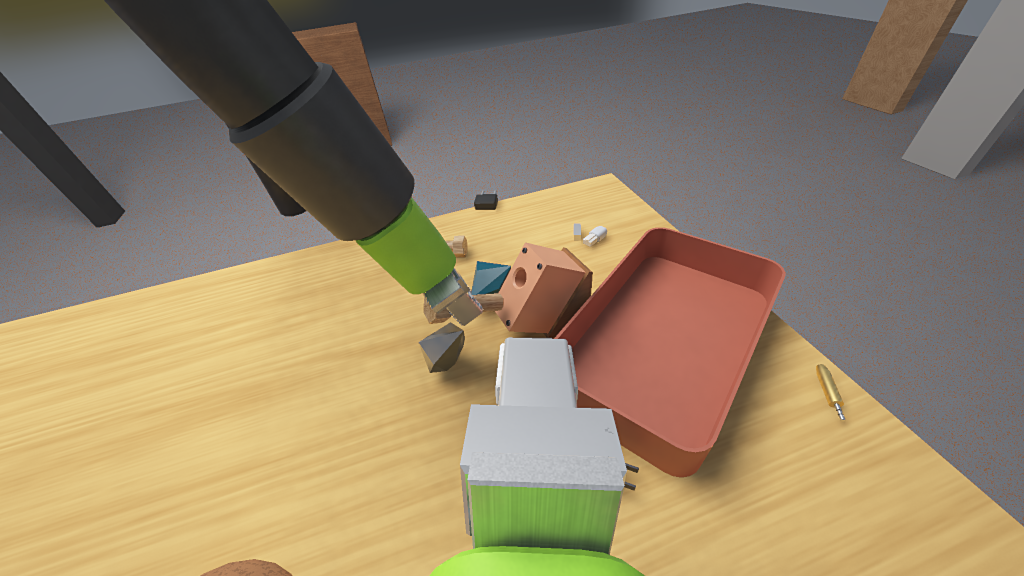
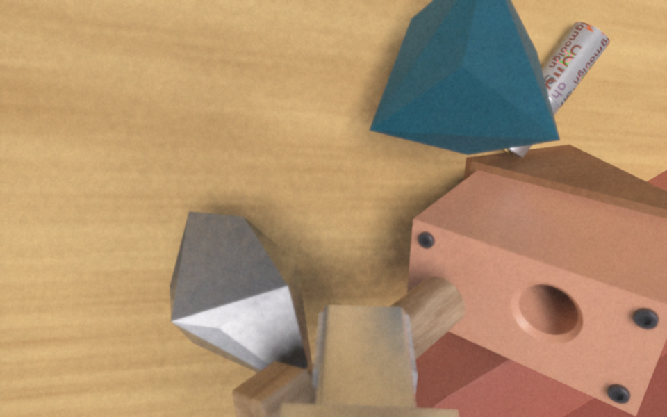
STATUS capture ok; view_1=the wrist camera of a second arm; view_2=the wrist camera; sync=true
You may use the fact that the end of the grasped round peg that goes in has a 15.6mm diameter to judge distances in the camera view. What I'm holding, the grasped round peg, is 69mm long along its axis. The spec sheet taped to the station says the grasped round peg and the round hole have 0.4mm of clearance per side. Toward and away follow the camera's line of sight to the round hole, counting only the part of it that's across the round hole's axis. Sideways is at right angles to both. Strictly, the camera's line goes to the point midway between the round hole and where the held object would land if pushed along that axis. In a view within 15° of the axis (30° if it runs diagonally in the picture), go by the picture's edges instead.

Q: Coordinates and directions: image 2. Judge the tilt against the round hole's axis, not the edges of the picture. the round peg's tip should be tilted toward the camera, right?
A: no
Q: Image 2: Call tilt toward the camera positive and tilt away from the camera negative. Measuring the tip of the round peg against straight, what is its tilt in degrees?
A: +6.0°
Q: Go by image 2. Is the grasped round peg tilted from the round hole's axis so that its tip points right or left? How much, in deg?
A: Right, 6.4°
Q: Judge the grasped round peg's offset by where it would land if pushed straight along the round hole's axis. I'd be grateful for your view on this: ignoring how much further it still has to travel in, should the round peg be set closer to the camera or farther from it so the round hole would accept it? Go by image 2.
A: closer
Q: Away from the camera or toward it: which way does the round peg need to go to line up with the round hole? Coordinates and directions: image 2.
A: toward
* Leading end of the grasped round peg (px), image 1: [500, 301]
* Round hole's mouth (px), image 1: [519, 278]
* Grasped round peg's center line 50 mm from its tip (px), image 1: [451, 305]
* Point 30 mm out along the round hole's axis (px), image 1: [492, 273]
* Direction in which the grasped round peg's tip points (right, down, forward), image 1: [0.80, -0.04, 0.60]
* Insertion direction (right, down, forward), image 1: [0.78, 0.11, 0.62]
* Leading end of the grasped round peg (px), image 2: [446, 296]
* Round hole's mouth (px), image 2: [545, 312]
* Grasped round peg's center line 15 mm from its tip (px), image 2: [416, 321]
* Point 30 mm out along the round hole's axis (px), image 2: [505, 375]
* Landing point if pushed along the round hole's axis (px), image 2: [458, 283]
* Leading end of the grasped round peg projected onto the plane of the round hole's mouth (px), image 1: [507, 302]
